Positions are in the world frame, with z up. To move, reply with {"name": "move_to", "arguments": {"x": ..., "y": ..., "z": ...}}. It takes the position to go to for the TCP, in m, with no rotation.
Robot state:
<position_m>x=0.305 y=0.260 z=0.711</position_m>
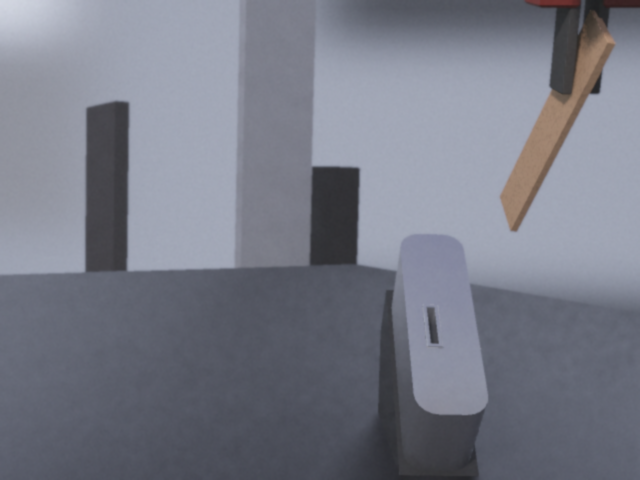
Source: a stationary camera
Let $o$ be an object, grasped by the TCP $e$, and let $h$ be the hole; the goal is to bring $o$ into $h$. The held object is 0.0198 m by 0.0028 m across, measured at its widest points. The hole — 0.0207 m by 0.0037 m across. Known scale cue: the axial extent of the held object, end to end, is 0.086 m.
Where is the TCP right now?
x=0.305 y=0.260 z=0.711

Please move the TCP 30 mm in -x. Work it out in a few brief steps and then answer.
Now at x=0.305 y=0.260 z=0.711
Move by x=-0.030 y=0.000 z=0.000
x: 0.305 - 0.030 = 0.275
y: 0.260 + 0.000 = 0.260
z: 0.711 + 0.000 = 0.711
Answer: {"name": "move_to", "arguments": {"x": 0.275, "y": 0.260, "z": 0.711}}
